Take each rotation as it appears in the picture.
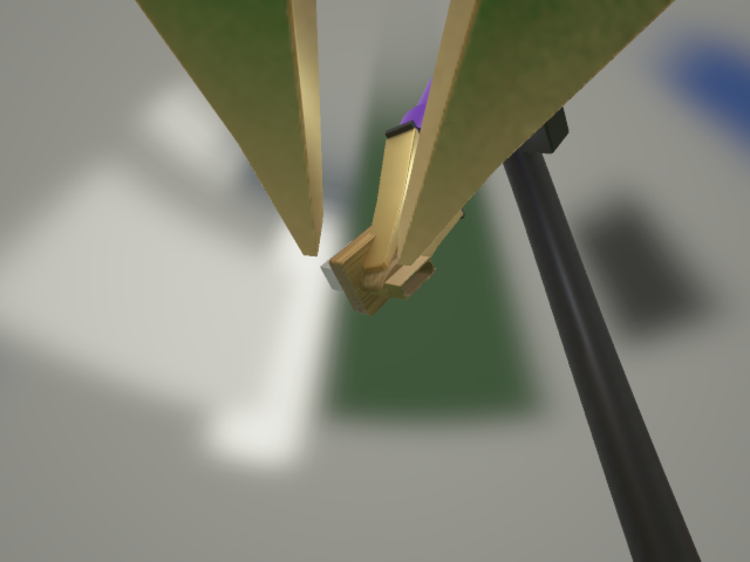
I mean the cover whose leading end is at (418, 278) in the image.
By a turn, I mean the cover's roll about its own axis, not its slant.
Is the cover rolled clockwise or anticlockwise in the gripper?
Clockwise
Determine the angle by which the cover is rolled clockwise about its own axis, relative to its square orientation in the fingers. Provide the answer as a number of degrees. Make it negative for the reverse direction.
12.0
